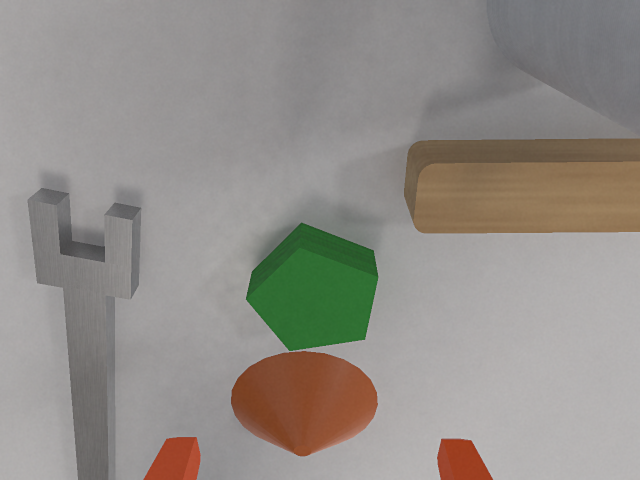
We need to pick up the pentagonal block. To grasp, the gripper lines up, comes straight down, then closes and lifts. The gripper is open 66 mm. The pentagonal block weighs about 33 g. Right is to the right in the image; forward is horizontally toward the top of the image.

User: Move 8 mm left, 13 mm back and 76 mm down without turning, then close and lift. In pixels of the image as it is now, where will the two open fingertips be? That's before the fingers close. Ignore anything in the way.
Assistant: (225, 304) and (378, 304)

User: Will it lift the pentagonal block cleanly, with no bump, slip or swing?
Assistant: Yes.
